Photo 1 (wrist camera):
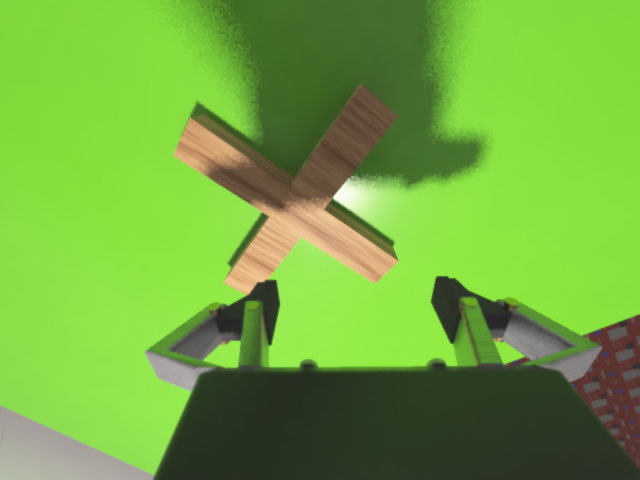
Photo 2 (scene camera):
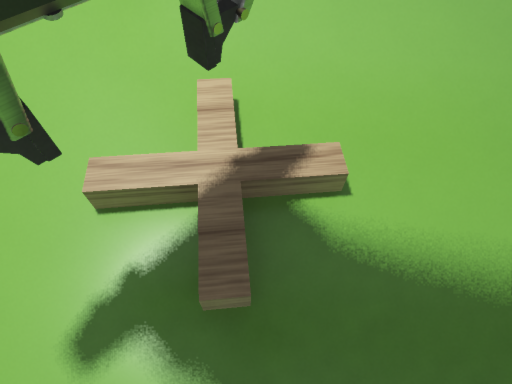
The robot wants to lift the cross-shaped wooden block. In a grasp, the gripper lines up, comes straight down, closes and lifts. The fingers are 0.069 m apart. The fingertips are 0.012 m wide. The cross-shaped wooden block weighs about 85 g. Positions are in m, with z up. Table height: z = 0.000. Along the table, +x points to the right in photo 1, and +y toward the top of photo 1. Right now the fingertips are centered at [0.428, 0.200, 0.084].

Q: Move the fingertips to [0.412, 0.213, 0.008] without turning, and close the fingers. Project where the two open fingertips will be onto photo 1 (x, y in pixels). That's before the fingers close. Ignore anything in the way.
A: [271, 203] and [373, 199]

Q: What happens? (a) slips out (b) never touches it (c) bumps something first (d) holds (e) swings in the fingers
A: c

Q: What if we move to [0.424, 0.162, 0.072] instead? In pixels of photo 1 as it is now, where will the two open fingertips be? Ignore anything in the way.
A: [280, 332] and [404, 330]

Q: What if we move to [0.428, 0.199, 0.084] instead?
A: [279, 294] and [431, 292]

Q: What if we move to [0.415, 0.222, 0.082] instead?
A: [244, 249] and [409, 245]
